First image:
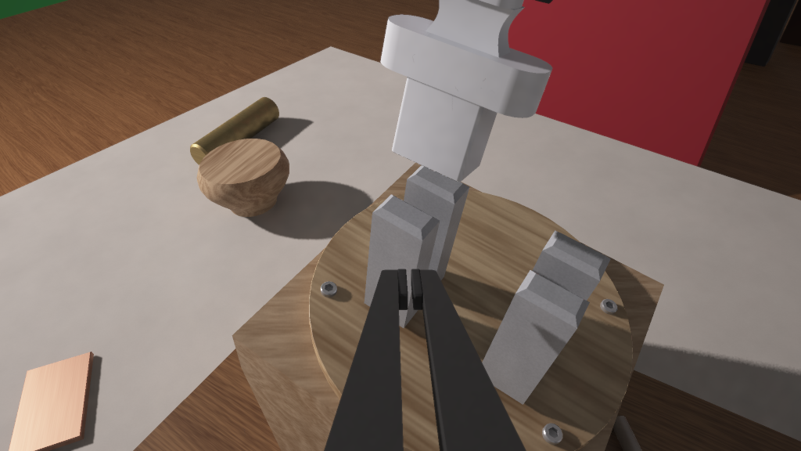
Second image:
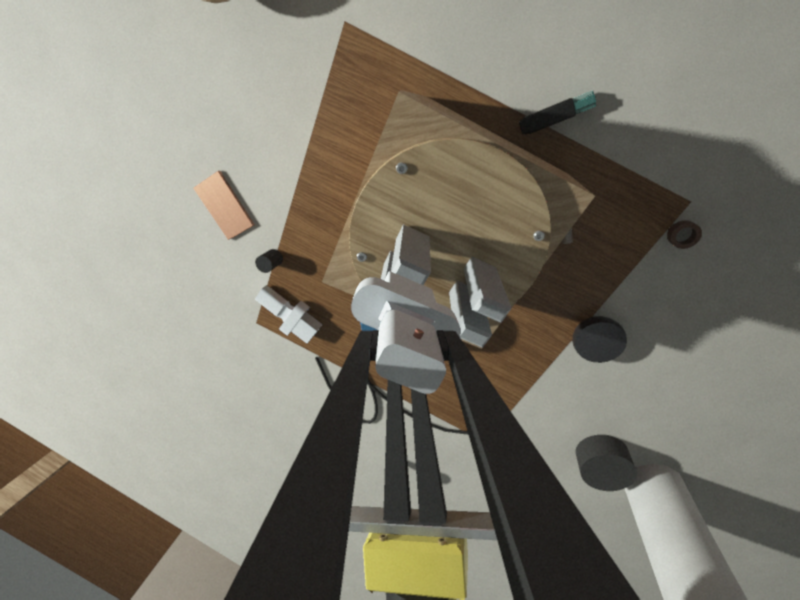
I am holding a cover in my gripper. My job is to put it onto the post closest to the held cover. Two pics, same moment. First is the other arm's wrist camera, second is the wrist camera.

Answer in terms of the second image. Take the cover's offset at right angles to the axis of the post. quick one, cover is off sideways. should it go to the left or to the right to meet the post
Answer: to the right
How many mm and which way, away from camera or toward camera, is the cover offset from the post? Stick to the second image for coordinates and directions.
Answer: 4.9 mm away from the camera.
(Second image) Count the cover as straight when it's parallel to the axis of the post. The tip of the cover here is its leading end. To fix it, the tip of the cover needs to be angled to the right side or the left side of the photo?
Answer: It needs to be angled to the right side.
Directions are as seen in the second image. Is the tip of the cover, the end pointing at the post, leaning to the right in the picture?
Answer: No
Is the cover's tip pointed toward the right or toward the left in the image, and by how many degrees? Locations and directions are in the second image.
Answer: Toward the left, 3°
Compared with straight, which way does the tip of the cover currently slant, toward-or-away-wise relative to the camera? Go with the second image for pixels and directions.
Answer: Away from the camera
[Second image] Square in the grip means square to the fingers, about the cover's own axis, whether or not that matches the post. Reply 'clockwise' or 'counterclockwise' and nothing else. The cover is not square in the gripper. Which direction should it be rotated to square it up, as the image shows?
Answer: counterclockwise
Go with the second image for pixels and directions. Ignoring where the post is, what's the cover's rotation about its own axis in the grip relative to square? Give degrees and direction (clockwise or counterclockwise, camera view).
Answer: 24° clockwise
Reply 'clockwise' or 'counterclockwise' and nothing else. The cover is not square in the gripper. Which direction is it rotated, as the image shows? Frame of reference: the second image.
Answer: clockwise
